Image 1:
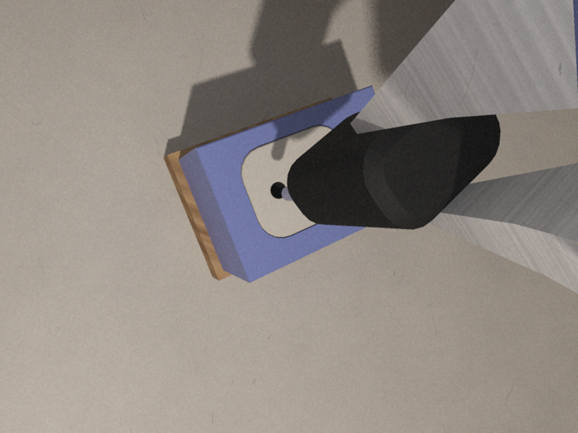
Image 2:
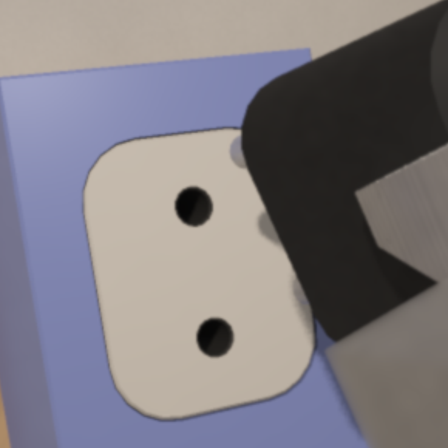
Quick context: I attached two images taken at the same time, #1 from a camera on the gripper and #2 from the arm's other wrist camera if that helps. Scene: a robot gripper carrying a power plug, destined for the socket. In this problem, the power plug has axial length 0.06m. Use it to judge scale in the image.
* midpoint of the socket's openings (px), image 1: (302, 180)
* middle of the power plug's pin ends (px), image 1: (310, 174)
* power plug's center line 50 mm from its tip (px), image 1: (411, 155)
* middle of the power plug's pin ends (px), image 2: (275, 220)
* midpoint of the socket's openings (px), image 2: (204, 272)
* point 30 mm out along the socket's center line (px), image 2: (294, 264)
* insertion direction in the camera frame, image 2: [-0.38, 0.02, 0.93]
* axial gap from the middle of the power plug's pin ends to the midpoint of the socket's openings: 21 mm
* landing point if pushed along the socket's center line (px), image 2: (215, 231)
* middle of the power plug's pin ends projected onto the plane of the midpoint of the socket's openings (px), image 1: (285, 178)
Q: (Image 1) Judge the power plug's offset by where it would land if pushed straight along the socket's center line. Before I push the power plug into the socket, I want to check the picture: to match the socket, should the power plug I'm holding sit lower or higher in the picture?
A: lower
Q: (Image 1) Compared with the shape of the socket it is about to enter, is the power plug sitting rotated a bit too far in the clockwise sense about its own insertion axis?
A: No
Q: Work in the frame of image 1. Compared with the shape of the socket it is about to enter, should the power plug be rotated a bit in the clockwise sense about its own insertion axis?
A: Yes
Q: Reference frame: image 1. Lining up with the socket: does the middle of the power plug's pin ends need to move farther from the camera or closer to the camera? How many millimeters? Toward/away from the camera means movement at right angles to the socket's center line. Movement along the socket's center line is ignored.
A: farther, 6 mm
